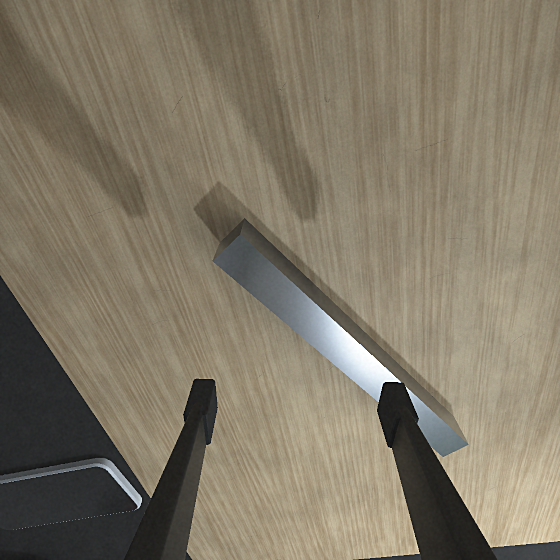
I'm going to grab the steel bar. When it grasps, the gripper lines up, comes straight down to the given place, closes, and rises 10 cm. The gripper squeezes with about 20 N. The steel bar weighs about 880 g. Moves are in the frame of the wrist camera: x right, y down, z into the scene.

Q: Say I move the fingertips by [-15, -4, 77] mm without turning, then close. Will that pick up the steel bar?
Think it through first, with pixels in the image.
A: Open fingertips: [214, 349] and [321, 351]
Their height above the table: 8 mm
Way in: a finger hits the steel bar at [339, 358].
Answer: No.

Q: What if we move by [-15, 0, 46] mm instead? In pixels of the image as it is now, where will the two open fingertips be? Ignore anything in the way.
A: [205, 366] and [329, 369]

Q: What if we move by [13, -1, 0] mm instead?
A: [246, 390] and [408, 393]
